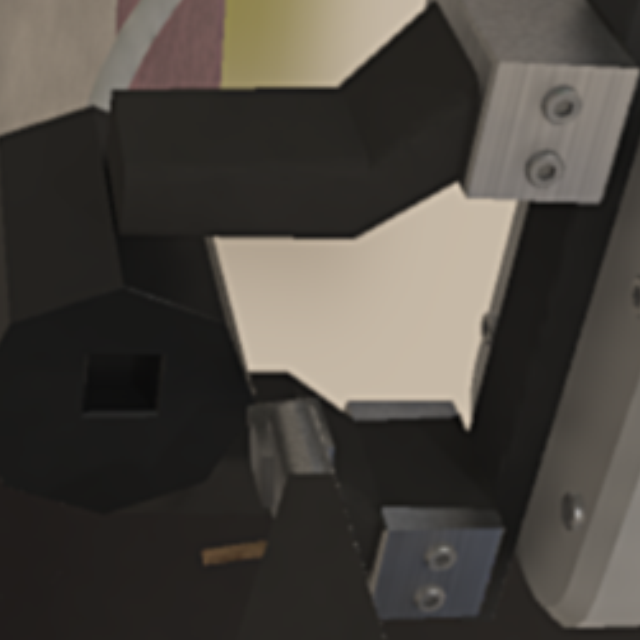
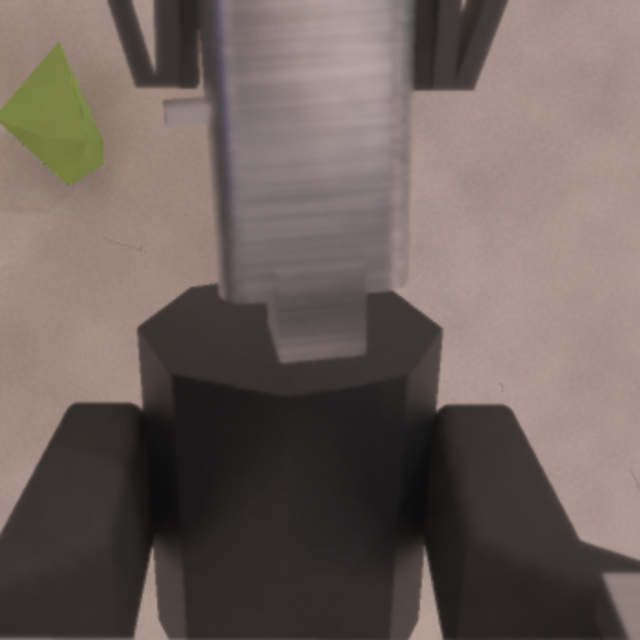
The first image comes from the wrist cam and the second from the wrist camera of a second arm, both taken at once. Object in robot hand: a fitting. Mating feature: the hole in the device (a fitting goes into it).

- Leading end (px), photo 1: (282, 425)
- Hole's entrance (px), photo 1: (122, 385)
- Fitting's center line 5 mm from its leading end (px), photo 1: (291, 456)
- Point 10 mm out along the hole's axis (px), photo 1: (131, 443)
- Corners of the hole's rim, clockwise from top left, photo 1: (88, 357), (162, 356), (156, 413), (84, 414)
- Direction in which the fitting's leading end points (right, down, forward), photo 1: [-0.20, -0.64, 0.74]
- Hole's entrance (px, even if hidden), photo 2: (318, 330)
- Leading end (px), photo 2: (315, 341)
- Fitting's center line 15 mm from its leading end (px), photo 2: (311, 179)
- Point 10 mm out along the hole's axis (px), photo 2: (320, 241)
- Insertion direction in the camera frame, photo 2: [0.00, 0.85, 0.53]
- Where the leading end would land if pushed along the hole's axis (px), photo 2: (314, 404)
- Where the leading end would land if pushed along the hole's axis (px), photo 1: (273, 389)
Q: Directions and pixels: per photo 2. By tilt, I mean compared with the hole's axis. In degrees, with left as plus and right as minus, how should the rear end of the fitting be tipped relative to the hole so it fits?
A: -2°
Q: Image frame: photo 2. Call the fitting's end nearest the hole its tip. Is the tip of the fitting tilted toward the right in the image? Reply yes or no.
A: yes
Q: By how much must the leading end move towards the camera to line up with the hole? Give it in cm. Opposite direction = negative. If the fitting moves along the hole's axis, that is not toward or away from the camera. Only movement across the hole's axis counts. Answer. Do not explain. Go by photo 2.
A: -1.75
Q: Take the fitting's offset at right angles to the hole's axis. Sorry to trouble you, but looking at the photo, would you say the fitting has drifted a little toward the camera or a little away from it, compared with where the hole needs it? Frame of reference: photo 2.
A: toward
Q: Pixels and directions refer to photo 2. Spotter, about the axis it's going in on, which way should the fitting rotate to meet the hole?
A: Clockwise
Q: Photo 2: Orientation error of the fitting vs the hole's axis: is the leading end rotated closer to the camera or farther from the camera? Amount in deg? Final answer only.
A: 1° farther
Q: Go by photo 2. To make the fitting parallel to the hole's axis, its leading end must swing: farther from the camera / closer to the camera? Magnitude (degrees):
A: 1° closer
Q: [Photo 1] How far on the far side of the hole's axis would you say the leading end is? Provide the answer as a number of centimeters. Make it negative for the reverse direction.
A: 0.53
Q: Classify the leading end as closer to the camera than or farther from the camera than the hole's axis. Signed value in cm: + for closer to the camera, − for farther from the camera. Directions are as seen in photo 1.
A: -0.53
